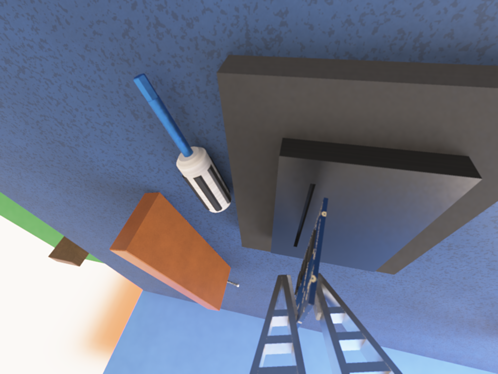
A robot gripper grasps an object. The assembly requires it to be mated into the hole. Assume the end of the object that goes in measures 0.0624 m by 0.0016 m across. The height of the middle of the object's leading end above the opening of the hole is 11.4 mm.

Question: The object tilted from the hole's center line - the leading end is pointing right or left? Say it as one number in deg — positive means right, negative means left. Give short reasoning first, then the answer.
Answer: Leading end at [312, 237]
30 mm back along its center line: [301, 301]
If it were straight, that would be at [309, 305]
The difference has a component of 8.8 px left
At about 2.6 px/mm, that's 8.8 / 2.6 = 3.4 mm
Its back end leans asin(3.4 / 30) = 7° that way, so its leading end points right
Final answer: 7
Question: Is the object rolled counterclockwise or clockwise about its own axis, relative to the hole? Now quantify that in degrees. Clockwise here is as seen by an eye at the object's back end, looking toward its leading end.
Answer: 1 deg counterclockwise
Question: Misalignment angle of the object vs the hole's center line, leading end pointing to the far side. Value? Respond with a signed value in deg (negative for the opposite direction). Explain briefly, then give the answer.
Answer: If it were straight, the object would be seen about 62° from end-on
It's seen about 59° from end-on
Its back end leans 62 - 59 = 3° to the near side, so its leading end points to the far side
Final answer: 3
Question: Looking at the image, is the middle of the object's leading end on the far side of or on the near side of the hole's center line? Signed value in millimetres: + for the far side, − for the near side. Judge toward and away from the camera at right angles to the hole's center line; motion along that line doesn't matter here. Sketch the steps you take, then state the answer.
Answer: Leading end at [312, 237], hole at [302, 221]
Gap along the axis ≈ 11.4 mm
Pushed straight in, it lands at [312, 217]
Its miss has a component of 4.7 px to the near side
Scale that way ≈ 1.02 px/mm
Offset = 4.7 / 1.02 = 4.6 mm
Final answer: -4.6
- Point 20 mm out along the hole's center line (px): [299, 257]
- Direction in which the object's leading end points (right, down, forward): [0.32, -0.72, 0.62]
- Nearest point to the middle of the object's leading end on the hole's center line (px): [300, 240]
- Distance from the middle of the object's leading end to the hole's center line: 7.0 mm
